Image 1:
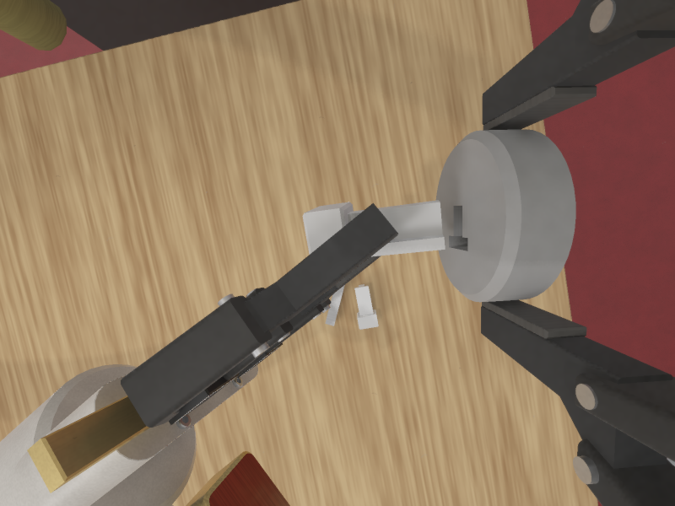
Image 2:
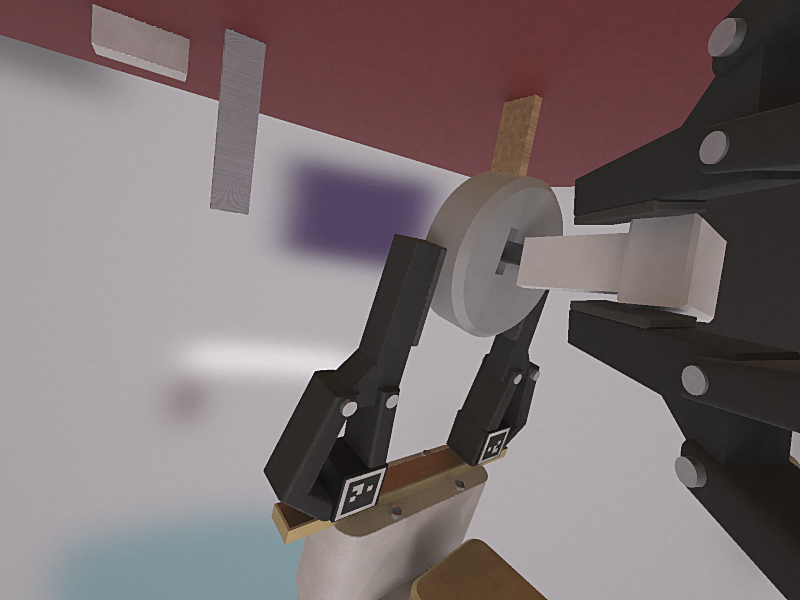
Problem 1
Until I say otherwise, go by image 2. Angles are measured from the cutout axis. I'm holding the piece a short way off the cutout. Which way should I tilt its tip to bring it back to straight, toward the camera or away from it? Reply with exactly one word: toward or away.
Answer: toward

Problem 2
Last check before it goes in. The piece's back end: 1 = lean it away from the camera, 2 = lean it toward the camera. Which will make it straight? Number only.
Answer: 1

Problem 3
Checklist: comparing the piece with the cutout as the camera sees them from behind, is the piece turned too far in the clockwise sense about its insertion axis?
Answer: Yes

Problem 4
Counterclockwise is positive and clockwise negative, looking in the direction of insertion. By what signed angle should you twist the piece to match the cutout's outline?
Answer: +7°

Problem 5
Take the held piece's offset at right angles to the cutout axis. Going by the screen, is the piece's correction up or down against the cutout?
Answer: The correction is up on the screen.

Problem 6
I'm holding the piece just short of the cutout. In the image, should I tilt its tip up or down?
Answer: Up

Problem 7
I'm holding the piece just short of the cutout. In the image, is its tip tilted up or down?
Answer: Down

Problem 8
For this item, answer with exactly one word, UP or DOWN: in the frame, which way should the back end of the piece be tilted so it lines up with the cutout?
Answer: DOWN

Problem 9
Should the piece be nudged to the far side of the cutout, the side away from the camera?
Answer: No

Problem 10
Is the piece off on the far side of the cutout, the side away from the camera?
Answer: Yes
